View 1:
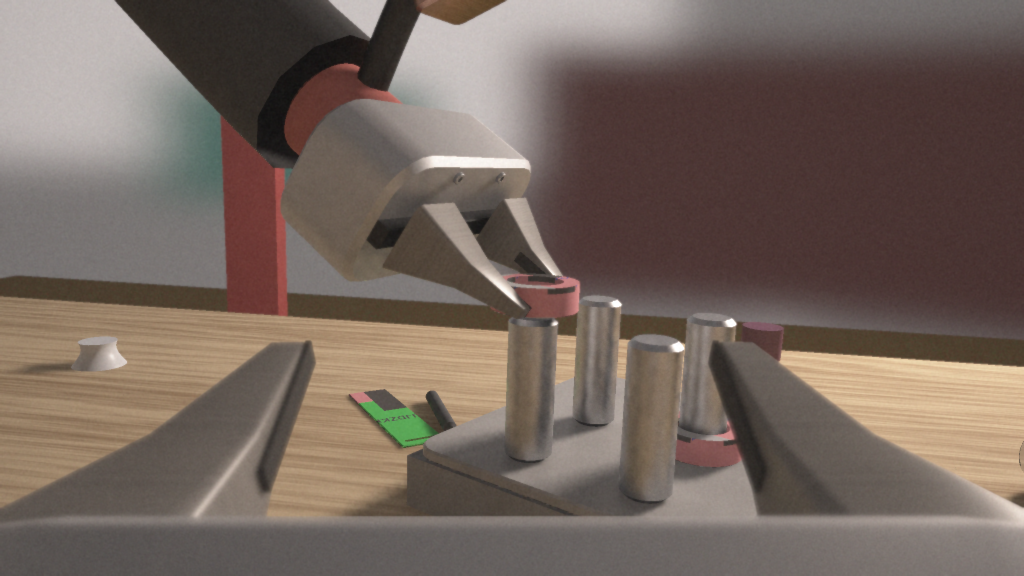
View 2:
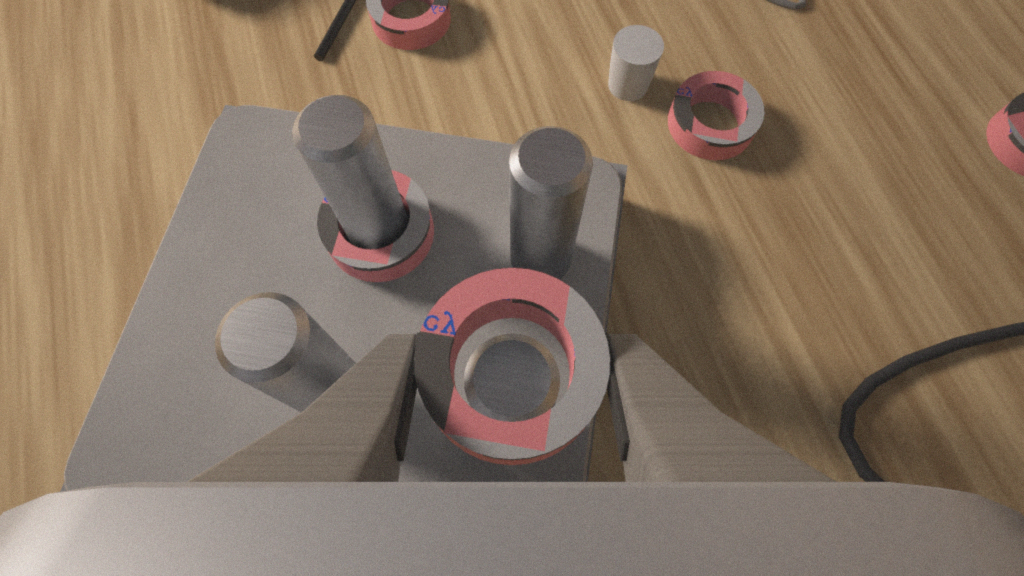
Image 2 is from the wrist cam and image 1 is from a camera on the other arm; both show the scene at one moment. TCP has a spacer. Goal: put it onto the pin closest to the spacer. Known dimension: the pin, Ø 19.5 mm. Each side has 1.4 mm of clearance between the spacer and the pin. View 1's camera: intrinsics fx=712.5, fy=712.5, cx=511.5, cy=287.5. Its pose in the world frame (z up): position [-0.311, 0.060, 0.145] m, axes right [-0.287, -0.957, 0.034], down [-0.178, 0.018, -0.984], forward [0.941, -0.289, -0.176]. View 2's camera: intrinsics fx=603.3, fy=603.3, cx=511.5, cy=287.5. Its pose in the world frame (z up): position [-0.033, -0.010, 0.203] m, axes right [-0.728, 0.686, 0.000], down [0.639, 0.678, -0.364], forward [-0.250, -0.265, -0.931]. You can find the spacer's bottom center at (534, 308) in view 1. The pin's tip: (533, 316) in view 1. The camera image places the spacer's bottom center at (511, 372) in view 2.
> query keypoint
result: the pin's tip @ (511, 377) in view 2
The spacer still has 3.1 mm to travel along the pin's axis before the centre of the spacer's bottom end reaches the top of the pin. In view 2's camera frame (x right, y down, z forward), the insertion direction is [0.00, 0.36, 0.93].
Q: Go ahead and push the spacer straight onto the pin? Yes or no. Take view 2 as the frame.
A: Yes. It's lined up and straight, so push it straight on.
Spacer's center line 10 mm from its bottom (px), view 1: (535, 283)
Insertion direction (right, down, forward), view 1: [-0.03, 0.98, 0.18]
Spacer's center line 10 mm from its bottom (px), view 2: (512, 359)
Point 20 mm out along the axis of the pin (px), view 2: (511, 350)
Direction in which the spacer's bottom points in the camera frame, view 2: [0.00, 0.36, 0.93]
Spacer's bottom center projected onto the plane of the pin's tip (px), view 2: (511, 376)
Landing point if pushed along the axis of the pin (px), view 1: (533, 316)

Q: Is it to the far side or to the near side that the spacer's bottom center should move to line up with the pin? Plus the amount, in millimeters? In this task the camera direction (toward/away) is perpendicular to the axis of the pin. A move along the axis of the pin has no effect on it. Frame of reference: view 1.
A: 0.1 mm to the far side
